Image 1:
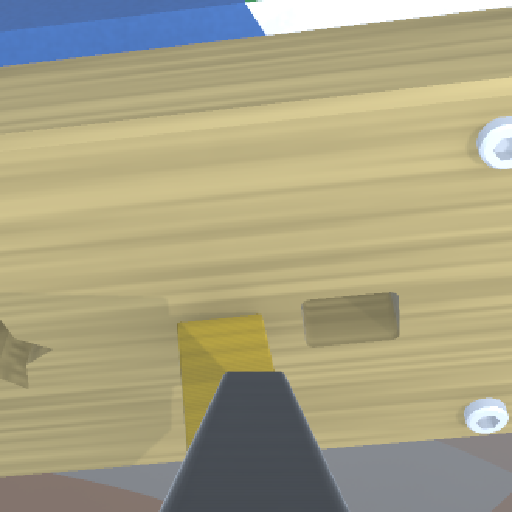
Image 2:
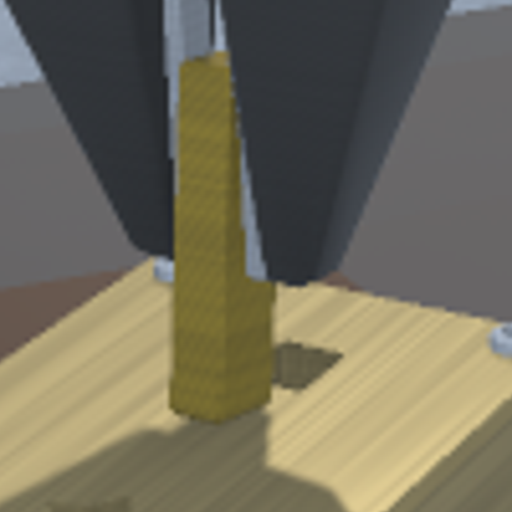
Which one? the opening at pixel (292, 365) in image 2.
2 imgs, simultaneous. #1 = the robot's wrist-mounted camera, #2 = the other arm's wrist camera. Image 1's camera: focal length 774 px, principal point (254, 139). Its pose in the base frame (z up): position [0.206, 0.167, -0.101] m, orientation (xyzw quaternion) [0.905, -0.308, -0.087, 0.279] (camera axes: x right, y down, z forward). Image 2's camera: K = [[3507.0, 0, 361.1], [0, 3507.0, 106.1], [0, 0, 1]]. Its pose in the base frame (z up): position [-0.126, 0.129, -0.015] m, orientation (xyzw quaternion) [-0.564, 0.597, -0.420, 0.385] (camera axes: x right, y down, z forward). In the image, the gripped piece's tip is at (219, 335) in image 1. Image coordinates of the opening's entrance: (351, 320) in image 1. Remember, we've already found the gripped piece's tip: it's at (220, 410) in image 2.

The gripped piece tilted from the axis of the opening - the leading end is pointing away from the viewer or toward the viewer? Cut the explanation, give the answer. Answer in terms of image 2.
toward
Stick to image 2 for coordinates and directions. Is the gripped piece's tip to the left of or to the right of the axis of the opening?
left
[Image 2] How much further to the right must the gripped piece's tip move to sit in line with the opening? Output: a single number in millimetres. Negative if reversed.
+6.7
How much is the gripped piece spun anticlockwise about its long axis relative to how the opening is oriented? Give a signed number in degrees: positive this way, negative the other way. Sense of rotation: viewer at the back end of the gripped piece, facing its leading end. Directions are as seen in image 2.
-7
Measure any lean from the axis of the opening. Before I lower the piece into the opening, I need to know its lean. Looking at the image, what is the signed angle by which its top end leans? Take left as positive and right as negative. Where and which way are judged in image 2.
-2°
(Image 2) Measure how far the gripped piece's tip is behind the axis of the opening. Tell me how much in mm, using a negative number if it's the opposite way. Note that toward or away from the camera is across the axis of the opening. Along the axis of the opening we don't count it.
-11.6
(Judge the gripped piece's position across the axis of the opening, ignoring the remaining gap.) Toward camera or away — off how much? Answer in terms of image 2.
11.6 mm toward the camera.
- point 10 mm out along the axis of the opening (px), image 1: (364, 403)
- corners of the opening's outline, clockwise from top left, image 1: (300, 300), (398, 291), (399, 339), (306, 348)
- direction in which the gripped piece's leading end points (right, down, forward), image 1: [-0.14, -0.51, 0.85]
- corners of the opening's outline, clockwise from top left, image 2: (235, 377), (283, 340), (347, 354), (301, 392)
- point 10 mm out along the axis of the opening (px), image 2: (292, 269)
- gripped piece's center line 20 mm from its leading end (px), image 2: (227, 200)
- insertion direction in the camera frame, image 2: [-0.01, 0.94, 0.35]
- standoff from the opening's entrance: 0.8 mm
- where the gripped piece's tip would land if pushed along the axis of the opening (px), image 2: (220, 418)
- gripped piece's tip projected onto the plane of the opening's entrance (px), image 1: (220, 329)
